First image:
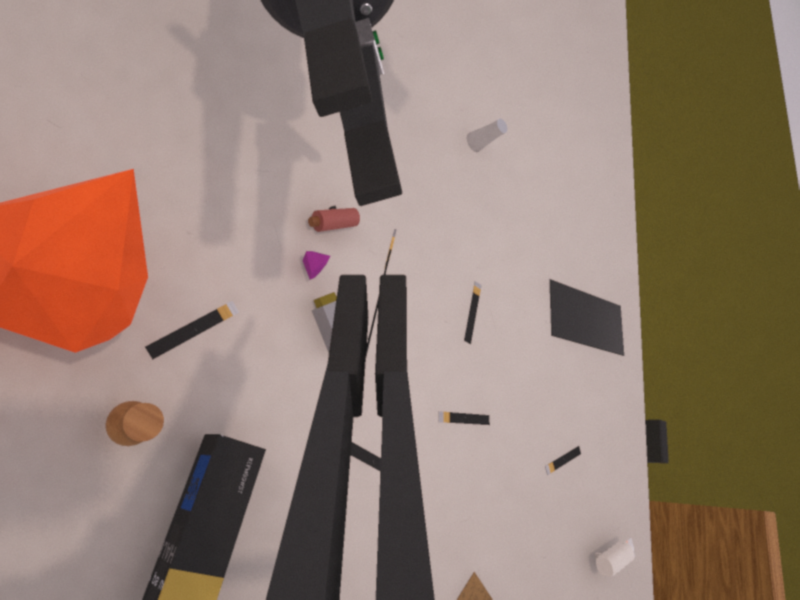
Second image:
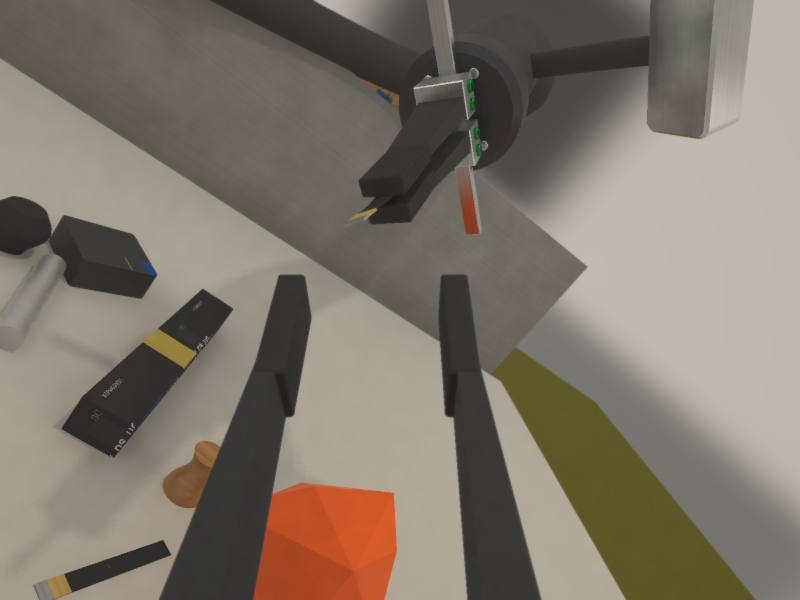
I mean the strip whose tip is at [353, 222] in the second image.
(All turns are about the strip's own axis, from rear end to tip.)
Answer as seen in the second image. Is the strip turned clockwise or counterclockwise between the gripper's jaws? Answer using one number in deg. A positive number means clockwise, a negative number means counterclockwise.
-13
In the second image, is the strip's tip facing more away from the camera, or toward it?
Toward
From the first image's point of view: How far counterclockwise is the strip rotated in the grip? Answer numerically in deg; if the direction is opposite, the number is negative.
-13
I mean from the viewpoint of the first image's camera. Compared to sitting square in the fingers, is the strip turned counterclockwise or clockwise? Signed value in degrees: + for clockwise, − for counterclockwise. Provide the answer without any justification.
+13
